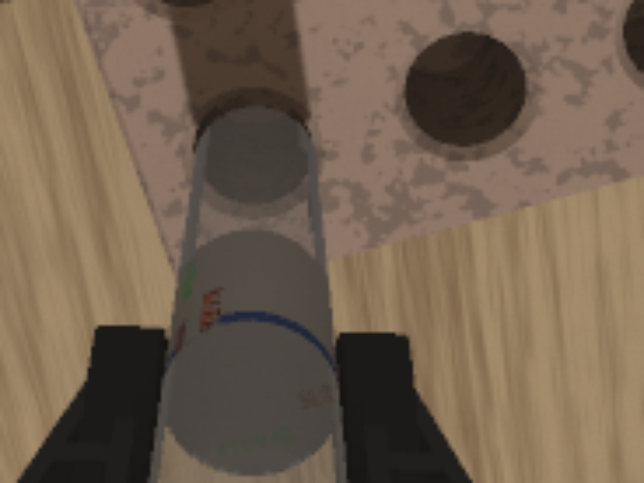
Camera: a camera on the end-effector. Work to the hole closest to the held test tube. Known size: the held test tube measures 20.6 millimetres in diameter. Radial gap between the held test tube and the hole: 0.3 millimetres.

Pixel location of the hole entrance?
[252, 154]
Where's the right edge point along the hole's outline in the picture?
[313, 156]
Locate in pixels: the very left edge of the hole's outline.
[192, 152]
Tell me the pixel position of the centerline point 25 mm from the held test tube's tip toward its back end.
[254, 232]
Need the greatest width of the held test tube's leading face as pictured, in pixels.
110 px
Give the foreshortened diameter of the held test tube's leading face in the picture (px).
101 px
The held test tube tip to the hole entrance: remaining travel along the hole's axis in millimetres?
8.1 mm
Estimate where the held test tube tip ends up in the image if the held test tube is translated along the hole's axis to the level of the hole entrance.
[256, 142]
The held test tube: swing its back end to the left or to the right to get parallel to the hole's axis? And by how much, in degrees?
0 degrees
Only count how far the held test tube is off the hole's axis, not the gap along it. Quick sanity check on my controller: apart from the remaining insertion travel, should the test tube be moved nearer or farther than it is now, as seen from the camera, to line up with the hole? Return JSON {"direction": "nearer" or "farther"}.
{"direction": "farther"}
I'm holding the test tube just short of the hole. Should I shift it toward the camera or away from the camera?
I should shift it away from the camera.
